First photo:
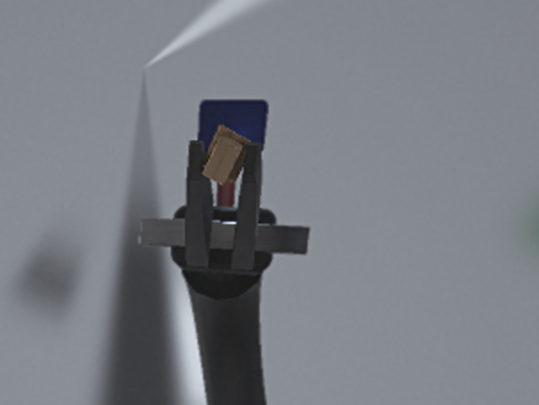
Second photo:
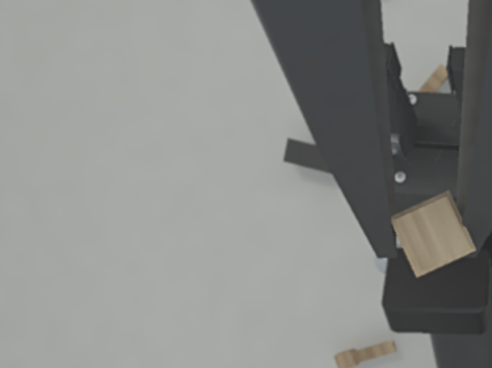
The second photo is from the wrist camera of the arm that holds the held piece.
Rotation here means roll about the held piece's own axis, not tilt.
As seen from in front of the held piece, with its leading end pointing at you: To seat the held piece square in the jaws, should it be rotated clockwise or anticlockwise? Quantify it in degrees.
Anticlockwise, 24 deg
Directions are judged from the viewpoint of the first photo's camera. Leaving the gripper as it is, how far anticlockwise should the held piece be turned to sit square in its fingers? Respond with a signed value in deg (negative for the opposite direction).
+24
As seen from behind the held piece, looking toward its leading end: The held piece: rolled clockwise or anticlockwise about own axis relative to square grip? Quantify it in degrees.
Anticlockwise, 24 deg
